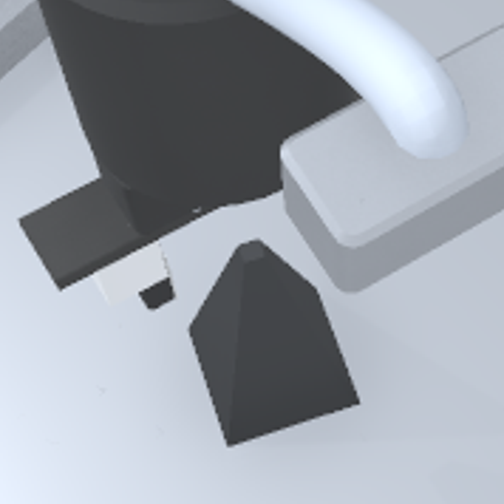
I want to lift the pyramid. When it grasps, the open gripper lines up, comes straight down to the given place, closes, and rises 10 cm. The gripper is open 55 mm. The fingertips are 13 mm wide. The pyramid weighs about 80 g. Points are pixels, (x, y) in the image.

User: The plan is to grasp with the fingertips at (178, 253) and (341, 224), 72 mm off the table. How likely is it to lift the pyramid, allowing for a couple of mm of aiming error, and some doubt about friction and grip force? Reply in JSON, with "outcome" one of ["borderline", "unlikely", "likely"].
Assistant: {"outcome": "borderline"}
